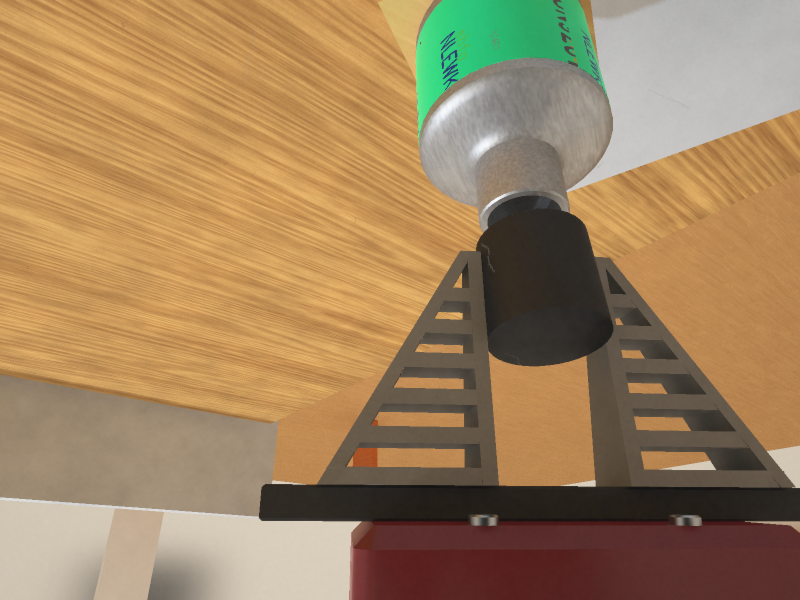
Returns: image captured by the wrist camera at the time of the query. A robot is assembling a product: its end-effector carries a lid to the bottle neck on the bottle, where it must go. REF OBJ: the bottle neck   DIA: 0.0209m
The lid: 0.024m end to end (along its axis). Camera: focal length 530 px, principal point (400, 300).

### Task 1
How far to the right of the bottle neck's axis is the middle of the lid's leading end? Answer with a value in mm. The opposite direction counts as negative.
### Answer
0.6

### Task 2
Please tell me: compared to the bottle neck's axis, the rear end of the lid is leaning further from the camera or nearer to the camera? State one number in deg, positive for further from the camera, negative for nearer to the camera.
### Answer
-4

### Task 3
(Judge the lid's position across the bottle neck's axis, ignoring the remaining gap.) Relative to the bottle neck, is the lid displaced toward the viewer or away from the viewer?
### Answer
Toward the viewer

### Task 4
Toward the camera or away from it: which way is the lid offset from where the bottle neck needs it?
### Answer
Toward
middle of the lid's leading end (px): (530, 245)
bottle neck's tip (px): (524, 219)
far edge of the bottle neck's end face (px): (527, 242)
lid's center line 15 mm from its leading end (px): (541, 301)
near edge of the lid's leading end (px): (525, 209)
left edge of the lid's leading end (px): (476, 255)
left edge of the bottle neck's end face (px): (481, 226)
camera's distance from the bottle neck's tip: 12.9 cm
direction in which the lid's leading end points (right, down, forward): [-0.02, -0.84, 0.54]
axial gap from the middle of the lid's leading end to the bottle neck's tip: 8.4 mm
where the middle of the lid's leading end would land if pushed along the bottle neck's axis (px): (526, 215)
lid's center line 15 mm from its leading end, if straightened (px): (539, 304)
